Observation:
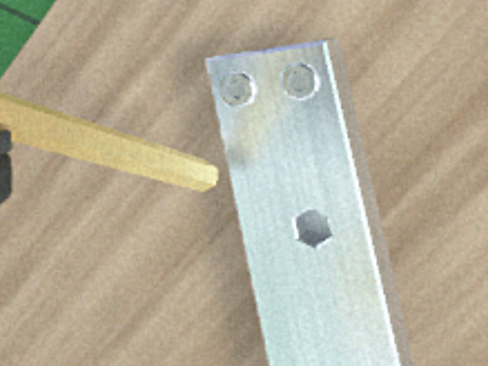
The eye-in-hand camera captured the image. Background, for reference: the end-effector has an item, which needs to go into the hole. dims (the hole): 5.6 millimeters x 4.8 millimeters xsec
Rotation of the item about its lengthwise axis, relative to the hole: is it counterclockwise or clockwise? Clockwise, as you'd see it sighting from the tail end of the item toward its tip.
Clockwise

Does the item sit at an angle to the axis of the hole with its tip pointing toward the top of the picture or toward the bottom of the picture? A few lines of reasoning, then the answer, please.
Tip at (204, 175)
50 mm back along its center line: (24, 122)
If it were straight, that would be at (52, 261)
The difference has a component of 129.3 px toward the top of the picture
At about 9.0 px/mm, that's 129.3 / 9.0 = 14.4 mm
Its tail end leans asin(14.4 / 50) = 17° that way, so its tip points toward the bottom of the picture
=> Down

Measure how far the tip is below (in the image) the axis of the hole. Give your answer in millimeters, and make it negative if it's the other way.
-7.7

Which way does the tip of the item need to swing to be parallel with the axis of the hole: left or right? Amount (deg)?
Left, 5 degrees
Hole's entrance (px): (312, 228)
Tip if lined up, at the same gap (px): (298, 241)
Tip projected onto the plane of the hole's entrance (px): (221, 166)
